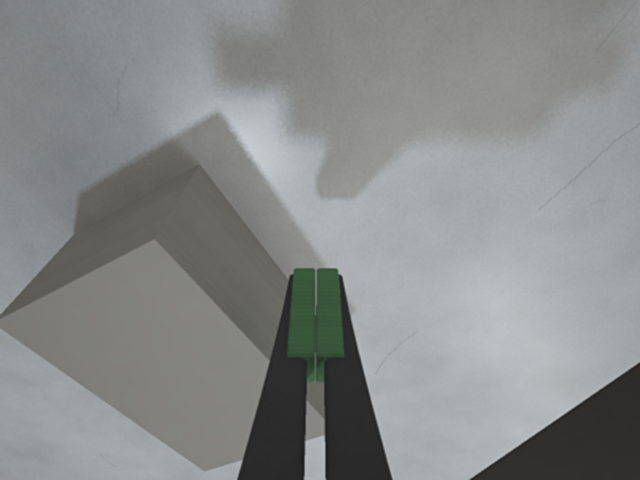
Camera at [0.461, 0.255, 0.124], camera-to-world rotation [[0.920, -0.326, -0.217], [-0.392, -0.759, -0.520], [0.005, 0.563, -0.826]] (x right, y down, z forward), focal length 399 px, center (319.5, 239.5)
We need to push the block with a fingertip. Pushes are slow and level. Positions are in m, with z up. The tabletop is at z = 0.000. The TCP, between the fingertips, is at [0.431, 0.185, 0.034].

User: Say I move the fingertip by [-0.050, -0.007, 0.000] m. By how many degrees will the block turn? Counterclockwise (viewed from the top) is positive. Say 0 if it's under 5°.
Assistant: 20
